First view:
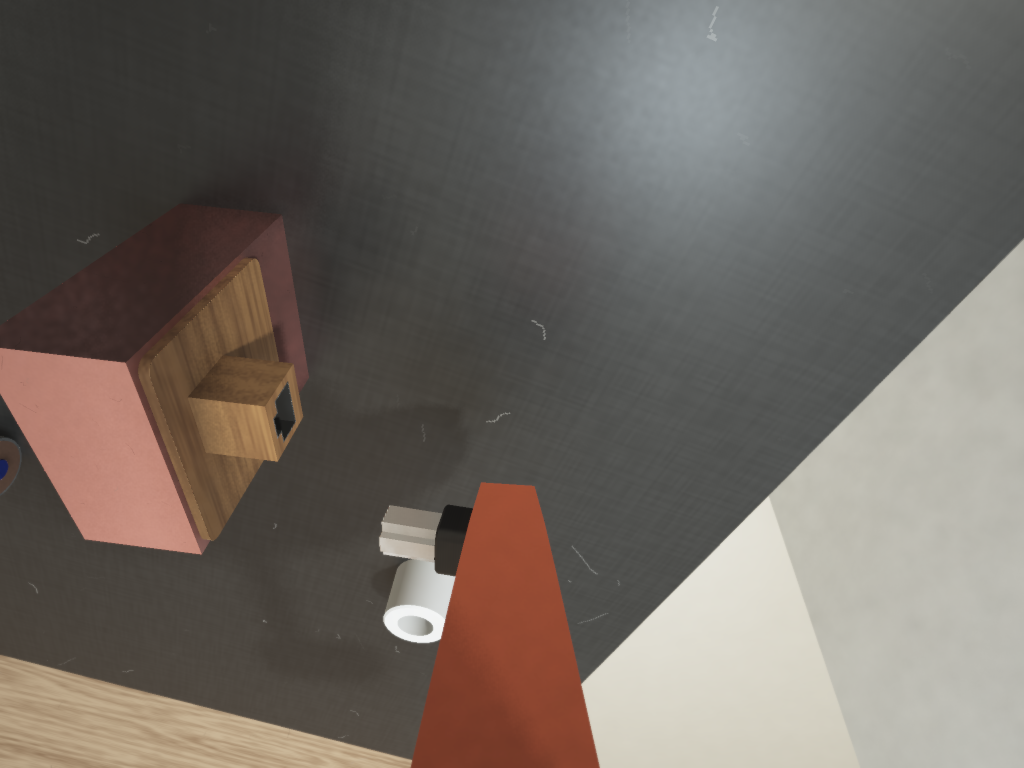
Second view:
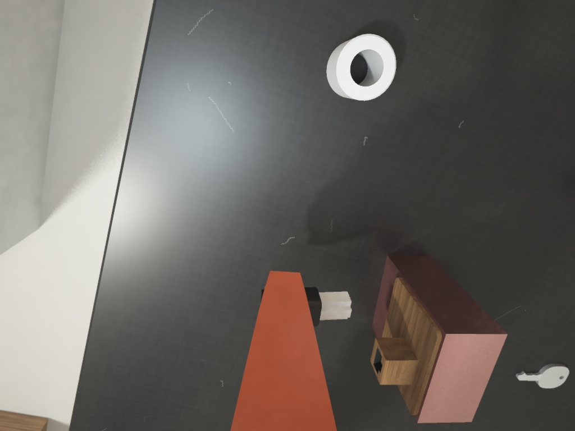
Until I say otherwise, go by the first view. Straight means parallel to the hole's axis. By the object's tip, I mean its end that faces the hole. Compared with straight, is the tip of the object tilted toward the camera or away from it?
The tip is tilted 3° away from the camera.
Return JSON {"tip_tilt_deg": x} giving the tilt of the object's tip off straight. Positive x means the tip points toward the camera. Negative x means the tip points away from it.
{"tip_tilt_deg": -3}
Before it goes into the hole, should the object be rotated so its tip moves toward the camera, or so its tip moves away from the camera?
It should be rotated so its tip moves toward the camera.
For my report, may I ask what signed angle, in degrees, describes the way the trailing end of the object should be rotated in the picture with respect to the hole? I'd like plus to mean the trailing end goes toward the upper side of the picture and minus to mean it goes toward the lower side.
+2°
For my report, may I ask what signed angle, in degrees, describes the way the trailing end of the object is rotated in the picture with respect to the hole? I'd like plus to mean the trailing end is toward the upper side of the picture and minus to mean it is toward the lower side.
-2°
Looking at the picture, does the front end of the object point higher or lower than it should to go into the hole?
higher
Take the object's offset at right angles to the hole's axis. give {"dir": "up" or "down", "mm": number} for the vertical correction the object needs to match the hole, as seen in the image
{"dir": "up", "mm": 25.7}
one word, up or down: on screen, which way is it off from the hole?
down
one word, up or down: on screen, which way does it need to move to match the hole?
up
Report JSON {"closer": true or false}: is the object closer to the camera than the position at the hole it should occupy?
{"closer": false}
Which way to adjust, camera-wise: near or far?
Near.
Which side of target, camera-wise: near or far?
Far.
